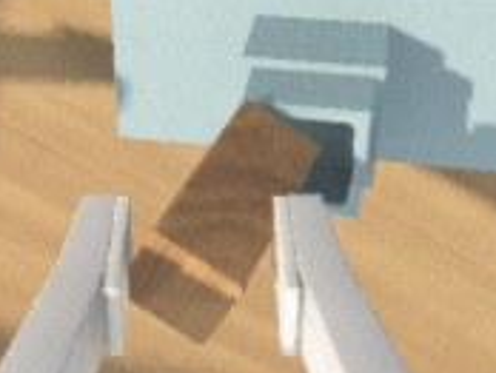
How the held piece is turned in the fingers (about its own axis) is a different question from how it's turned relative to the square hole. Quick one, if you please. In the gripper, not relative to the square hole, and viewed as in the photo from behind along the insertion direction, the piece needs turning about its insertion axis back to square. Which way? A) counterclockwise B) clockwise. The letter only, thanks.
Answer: A
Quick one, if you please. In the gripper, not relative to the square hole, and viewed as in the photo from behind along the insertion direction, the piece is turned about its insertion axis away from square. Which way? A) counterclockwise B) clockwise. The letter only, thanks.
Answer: B
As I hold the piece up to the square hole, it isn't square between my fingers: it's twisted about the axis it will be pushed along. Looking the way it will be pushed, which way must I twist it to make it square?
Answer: Counterclockwise
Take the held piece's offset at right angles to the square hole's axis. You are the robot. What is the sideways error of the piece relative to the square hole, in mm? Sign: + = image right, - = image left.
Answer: -7.5 mm
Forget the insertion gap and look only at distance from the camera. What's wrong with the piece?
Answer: Too close to the camera.
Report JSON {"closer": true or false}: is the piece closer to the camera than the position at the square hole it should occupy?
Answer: {"closer": true}
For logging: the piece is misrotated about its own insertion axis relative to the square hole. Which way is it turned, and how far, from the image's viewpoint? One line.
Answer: clockwise 26 degrees
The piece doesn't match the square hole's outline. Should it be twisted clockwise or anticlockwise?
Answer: anticlockwise
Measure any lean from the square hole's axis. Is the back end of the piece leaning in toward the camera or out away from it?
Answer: away
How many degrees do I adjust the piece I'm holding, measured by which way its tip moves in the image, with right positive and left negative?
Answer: -12°
